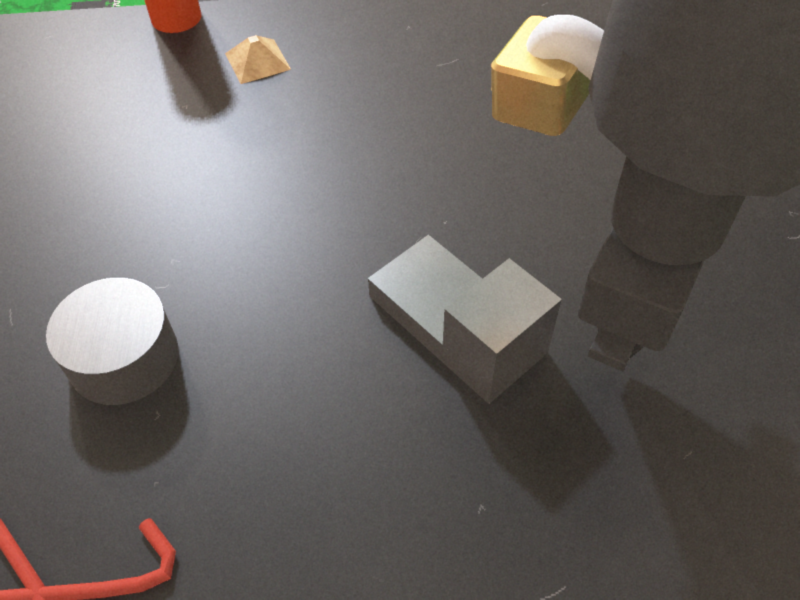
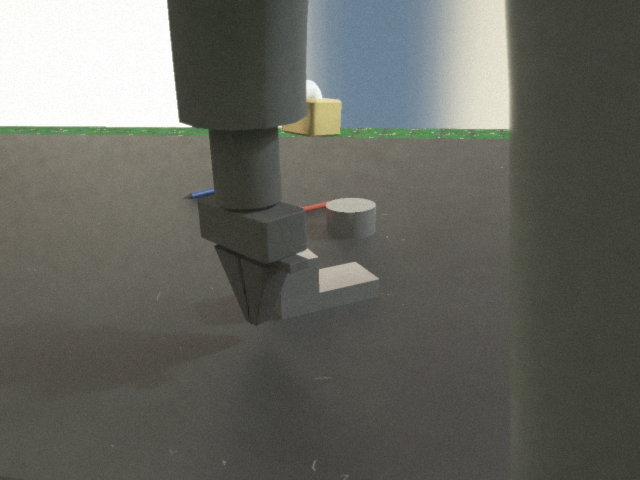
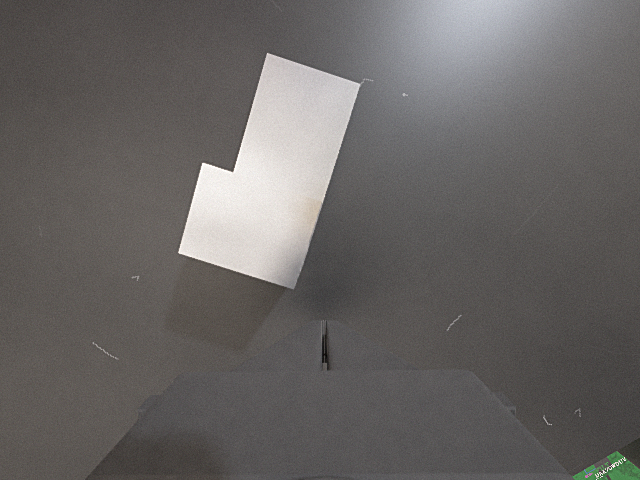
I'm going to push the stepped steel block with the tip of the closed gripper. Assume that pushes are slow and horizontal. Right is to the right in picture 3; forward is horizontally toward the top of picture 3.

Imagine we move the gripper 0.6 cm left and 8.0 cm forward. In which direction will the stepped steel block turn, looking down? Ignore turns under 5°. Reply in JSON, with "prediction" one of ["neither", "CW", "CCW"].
{"prediction": "CCW"}

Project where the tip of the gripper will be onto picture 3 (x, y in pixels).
(310, 149)

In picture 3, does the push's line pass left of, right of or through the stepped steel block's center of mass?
Right of it

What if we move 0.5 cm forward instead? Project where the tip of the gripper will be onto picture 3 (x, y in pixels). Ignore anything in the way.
(324, 323)

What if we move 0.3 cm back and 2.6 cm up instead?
(324, 374)

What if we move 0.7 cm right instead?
(339, 332)
